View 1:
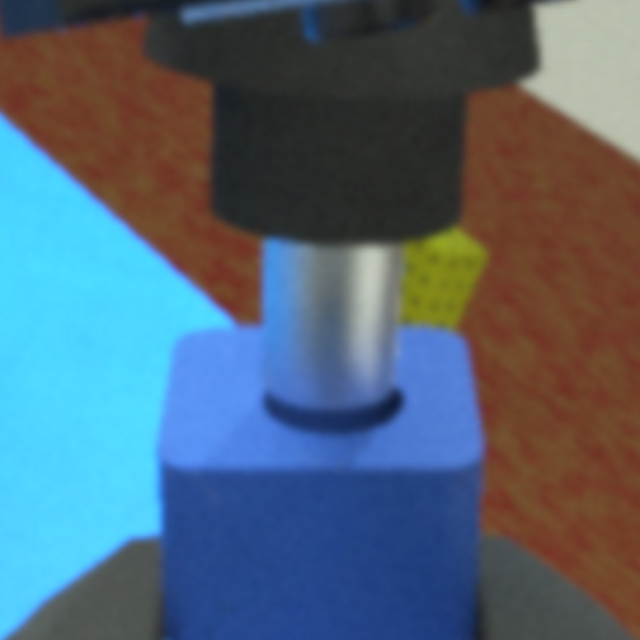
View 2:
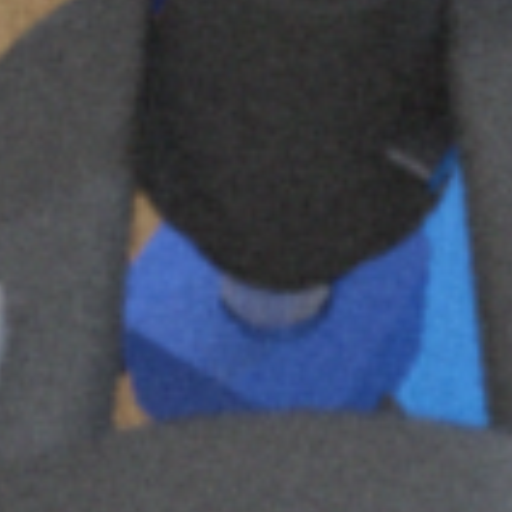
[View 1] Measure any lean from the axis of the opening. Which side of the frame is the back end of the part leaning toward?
Right
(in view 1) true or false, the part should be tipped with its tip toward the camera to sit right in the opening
false
